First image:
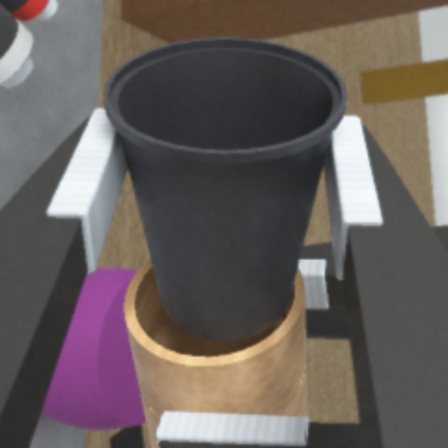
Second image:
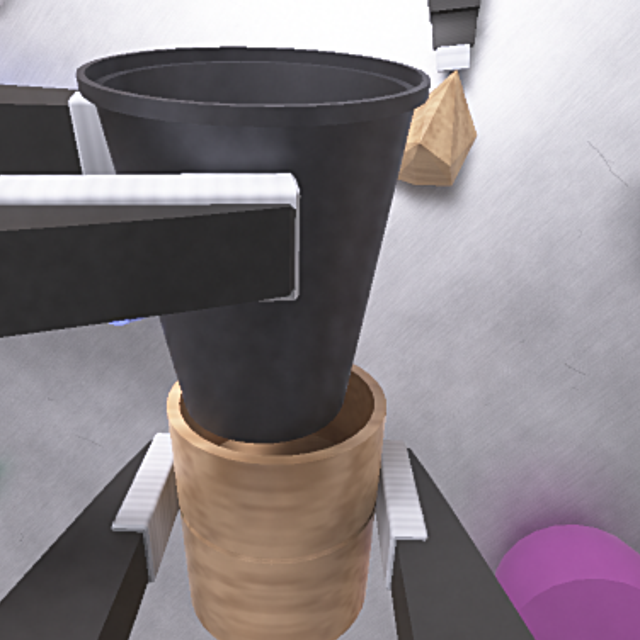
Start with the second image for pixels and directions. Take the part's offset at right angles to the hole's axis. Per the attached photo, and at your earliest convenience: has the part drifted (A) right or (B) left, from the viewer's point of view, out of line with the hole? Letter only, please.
B

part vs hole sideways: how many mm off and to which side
2.5 mm, left

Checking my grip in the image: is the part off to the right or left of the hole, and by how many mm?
Left, 2.5 mm

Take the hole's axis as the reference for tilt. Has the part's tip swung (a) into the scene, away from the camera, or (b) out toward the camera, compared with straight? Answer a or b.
a

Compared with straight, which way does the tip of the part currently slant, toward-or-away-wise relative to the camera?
Away from the camera

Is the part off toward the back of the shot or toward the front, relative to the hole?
Toward the front

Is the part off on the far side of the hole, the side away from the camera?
No

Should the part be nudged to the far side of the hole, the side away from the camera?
Yes
